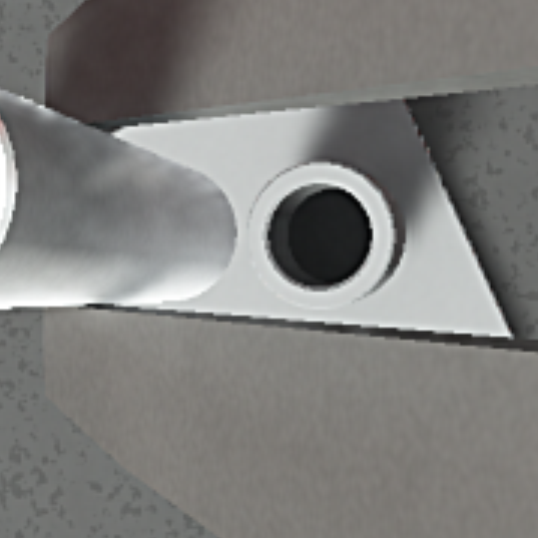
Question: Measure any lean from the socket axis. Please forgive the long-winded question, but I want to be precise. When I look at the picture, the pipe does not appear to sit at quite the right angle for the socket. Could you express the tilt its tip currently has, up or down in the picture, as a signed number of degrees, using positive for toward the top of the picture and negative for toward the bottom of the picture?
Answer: -2°
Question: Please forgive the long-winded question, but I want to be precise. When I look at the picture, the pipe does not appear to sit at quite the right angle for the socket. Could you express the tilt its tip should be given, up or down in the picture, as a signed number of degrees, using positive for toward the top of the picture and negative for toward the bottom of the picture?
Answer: +2°
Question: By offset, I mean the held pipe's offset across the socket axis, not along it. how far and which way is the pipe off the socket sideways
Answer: 9 mm left
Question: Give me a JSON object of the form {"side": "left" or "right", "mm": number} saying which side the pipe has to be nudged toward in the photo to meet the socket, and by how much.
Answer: {"side": "right", "mm": 9}
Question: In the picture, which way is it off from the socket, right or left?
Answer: left
